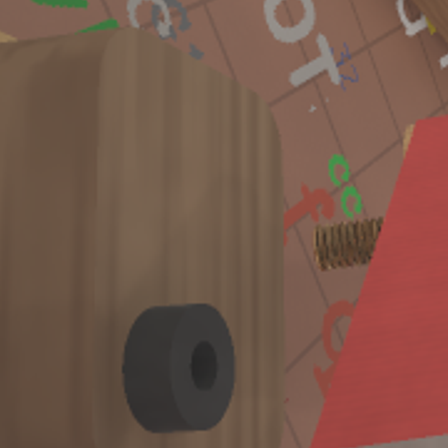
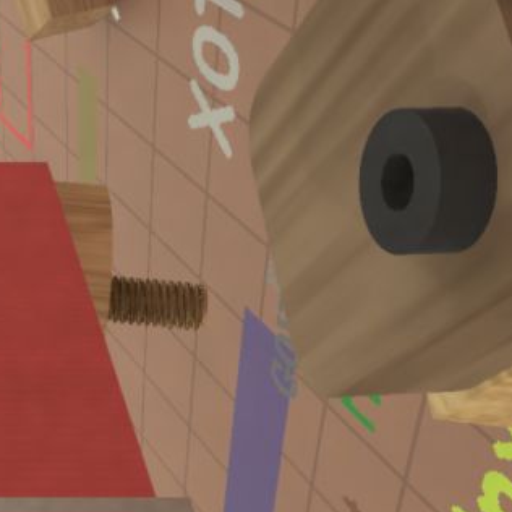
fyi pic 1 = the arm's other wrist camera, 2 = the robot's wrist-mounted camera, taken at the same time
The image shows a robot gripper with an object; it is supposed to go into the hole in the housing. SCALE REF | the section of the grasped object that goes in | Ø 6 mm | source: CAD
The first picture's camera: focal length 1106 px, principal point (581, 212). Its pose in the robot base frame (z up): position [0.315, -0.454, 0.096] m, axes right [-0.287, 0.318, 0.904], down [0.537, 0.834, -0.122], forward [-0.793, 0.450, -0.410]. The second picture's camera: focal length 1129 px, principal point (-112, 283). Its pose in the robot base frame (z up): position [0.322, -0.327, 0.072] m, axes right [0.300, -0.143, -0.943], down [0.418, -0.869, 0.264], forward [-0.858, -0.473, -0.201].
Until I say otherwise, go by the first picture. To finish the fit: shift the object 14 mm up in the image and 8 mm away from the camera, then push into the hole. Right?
No. That move goes the wrong way. Tilt the object's tail end 3° down in the image and 10° toward the camera, pivoting on its leading end. Shift the object 14 mm down in the image and 8 mm away from the camera. Then slide it straight in.
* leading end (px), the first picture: (318, 248)
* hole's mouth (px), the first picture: (204, 366)
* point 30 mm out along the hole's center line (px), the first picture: (419, 352)
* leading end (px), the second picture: (201, 307)
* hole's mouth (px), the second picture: (397, 182)
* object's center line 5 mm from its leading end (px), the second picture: (160, 303)
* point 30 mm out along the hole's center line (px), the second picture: (145, 188)
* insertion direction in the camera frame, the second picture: [0.99, -0.04, 0.11]
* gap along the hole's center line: 21 mm
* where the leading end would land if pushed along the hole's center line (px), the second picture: (363, 301)
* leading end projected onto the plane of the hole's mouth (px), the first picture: (166, 261)
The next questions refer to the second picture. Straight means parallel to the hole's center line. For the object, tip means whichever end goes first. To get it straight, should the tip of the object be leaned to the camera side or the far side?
Lean it 8° to the far side.
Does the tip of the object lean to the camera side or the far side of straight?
It leans to the camera side, by 8°.
